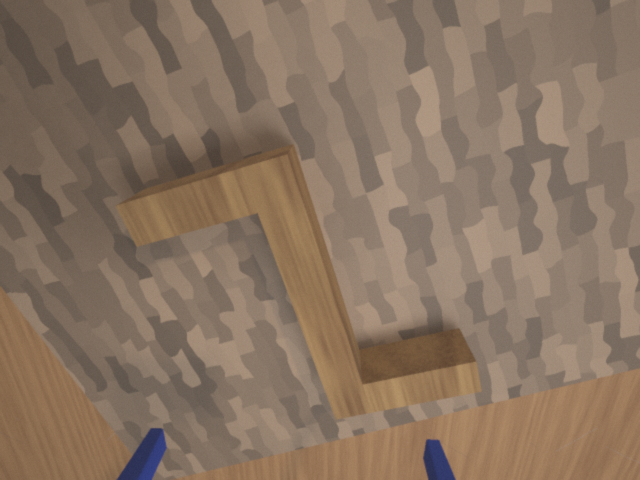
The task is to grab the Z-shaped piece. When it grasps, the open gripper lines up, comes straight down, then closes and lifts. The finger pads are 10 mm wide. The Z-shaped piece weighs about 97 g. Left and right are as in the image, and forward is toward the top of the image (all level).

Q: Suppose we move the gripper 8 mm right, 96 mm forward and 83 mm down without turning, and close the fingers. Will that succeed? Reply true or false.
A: false

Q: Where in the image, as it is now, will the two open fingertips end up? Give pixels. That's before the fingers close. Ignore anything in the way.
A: (225, 118) and (423, 122)
